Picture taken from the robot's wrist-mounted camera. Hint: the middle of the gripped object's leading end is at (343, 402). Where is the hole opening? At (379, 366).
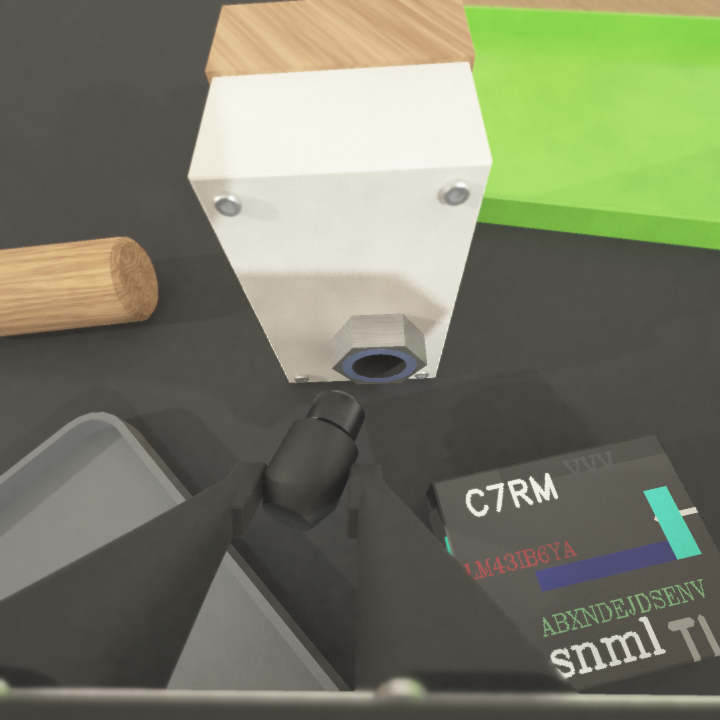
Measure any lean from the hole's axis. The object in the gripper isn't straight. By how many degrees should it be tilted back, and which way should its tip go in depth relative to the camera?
16°, tip toward the camera
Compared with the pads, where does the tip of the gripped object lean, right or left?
Right
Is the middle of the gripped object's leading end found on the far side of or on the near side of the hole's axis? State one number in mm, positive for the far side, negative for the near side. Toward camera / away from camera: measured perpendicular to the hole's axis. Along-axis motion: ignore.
8
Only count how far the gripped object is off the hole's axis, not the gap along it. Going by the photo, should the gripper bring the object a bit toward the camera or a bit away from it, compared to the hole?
A bit toward the camera, 8 mm.
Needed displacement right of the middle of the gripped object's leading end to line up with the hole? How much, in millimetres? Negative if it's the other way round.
11
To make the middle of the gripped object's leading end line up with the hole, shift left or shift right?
Right
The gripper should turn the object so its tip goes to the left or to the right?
So the tip goes to the left.
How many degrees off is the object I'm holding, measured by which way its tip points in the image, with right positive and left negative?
21°
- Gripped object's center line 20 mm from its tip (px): (315, 460)
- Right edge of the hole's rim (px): (406, 366)
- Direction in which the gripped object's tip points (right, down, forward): [0.34, -0.69, 0.63]
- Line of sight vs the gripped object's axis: 57°
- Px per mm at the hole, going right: 3.5
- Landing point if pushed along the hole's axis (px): (343, 378)
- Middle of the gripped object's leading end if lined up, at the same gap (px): (380, 392)
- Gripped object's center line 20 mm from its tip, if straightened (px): (343, 471)
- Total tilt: 26°
